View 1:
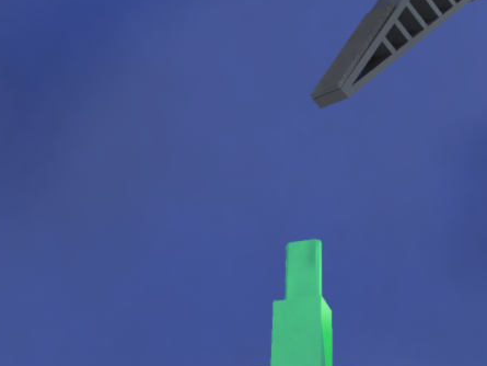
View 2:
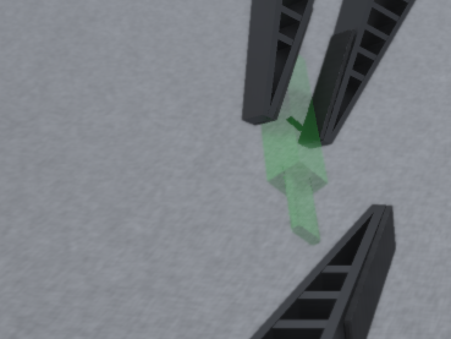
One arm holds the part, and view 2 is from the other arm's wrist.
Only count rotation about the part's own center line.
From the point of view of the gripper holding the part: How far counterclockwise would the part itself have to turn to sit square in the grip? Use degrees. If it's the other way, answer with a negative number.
-16
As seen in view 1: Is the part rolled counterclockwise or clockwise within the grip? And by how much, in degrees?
counterclockwise, 16°
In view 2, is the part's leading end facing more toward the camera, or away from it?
toward
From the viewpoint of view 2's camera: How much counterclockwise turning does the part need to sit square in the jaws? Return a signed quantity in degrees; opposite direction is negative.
16
